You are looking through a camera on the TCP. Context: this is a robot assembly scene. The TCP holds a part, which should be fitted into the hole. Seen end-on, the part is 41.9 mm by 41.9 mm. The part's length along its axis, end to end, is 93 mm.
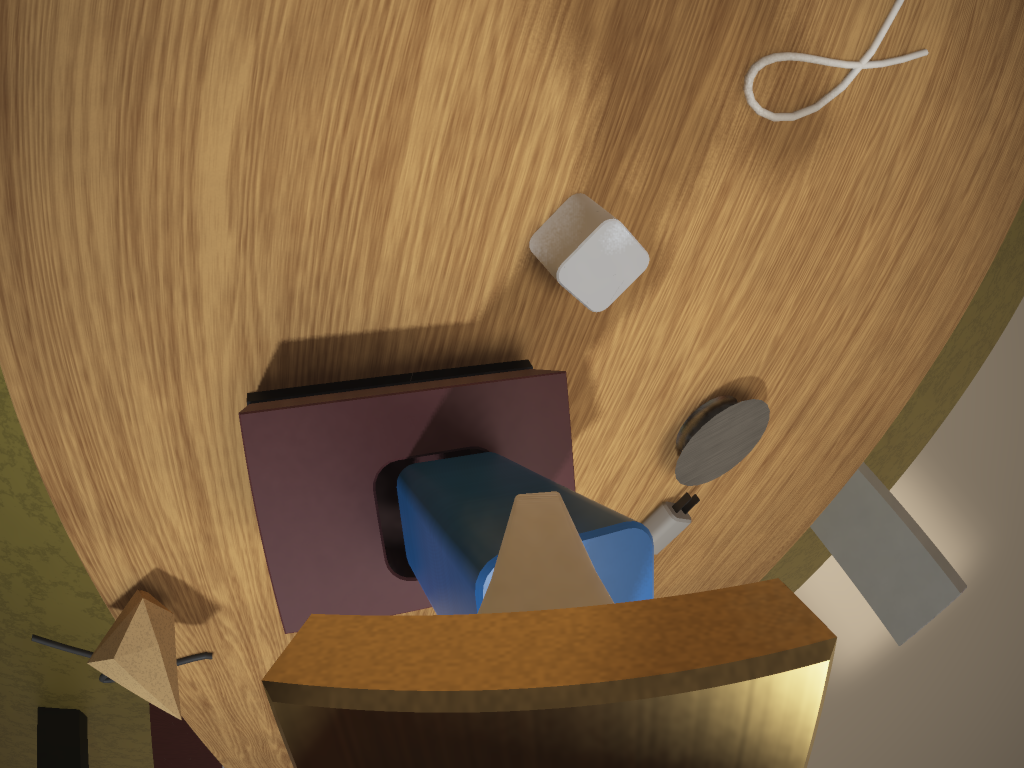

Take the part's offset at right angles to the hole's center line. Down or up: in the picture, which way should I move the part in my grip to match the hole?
down
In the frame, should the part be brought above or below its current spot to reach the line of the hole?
Below
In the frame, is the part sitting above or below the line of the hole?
Above
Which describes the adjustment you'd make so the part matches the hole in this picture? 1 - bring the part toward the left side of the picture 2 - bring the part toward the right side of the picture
1
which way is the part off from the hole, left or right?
right
